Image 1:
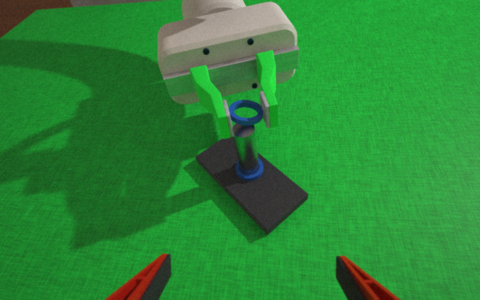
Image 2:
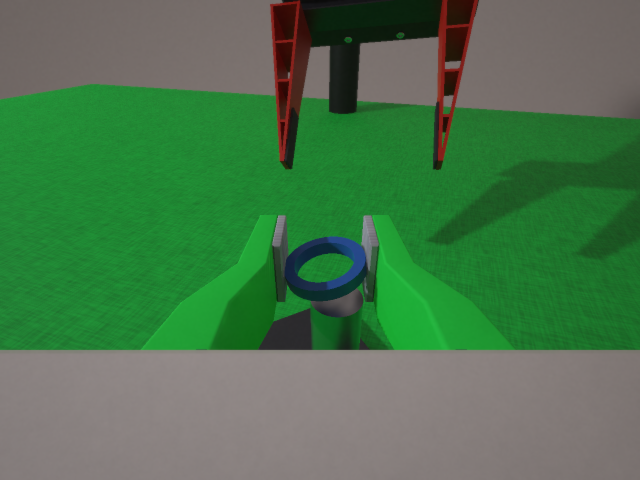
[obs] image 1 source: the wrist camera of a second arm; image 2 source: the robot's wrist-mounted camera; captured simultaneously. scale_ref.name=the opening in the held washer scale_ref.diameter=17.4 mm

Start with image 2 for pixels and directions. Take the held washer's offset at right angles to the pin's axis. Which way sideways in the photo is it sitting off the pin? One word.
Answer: left

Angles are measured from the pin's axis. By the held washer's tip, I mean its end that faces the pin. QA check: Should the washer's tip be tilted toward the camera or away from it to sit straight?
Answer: The tip should be tilted 4.0° toward the camera.

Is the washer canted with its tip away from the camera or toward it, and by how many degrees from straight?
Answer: Tip away from the camera, 4.0°

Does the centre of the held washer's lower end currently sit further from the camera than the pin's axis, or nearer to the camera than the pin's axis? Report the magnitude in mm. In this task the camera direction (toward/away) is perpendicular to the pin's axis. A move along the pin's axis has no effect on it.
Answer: 2 mm nearer

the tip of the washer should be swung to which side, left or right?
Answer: left

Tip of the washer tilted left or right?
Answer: Right
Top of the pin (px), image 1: (243, 128)
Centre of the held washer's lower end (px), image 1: (245, 114)
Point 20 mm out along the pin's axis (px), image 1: (239, 108)
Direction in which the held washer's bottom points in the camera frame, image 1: [-0.05, 0.71, 0.70]
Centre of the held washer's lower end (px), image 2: (326, 272)
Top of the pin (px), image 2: (336, 298)
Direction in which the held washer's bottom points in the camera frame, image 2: [0.18, 0.80, 0.57]
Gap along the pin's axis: 11 mm
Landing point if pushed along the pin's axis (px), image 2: (326, 301)
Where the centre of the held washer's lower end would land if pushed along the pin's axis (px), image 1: (247, 126)

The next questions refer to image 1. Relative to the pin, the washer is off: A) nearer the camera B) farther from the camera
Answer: B

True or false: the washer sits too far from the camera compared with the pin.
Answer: True

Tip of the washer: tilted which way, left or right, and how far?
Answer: 10.2° to the left
